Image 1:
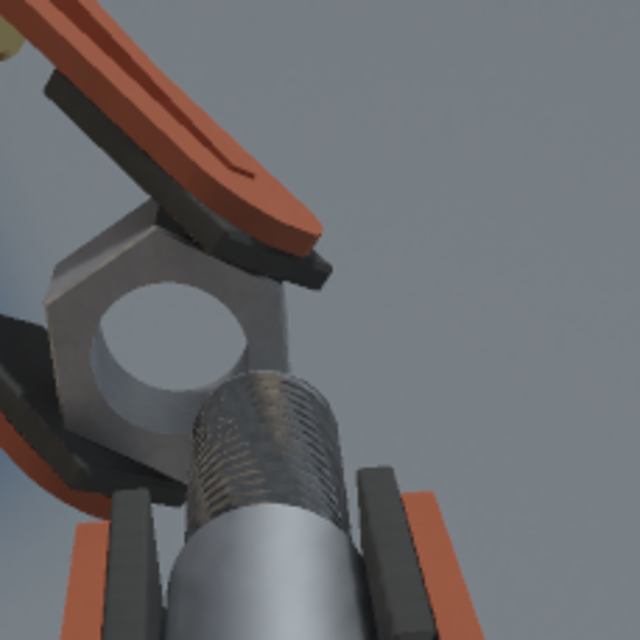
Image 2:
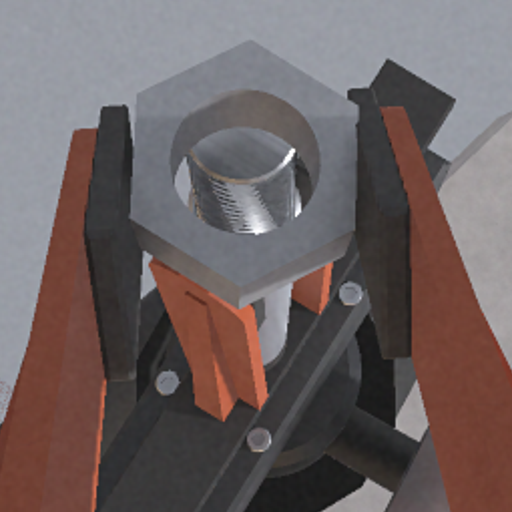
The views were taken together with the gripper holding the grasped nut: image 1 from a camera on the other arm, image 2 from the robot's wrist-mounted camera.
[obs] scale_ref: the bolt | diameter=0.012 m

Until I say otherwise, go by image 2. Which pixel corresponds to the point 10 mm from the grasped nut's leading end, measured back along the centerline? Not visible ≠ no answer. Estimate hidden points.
(245, 161)
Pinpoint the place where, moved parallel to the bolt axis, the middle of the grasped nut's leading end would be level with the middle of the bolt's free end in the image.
(243, 212)
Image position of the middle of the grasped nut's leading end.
(243, 193)
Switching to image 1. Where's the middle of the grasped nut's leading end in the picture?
(170, 360)
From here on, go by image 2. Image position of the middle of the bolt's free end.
(241, 126)
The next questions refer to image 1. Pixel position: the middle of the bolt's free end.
(264, 438)
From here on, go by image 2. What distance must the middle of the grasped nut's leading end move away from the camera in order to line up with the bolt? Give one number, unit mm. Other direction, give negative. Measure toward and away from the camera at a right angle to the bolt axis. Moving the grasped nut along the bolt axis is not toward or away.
9
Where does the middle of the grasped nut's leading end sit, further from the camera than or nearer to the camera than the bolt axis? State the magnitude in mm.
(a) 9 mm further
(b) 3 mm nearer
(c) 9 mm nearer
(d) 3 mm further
c
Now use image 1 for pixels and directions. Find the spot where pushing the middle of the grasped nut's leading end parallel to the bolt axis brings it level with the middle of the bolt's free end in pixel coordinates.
(167, 387)
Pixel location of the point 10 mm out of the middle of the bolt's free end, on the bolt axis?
(263, 396)
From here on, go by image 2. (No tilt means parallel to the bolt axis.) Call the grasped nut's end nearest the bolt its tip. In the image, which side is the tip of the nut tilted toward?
Left
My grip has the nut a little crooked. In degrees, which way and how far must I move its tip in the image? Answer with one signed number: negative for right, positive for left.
-2°
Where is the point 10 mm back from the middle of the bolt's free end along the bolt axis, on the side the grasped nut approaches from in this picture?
(240, 91)
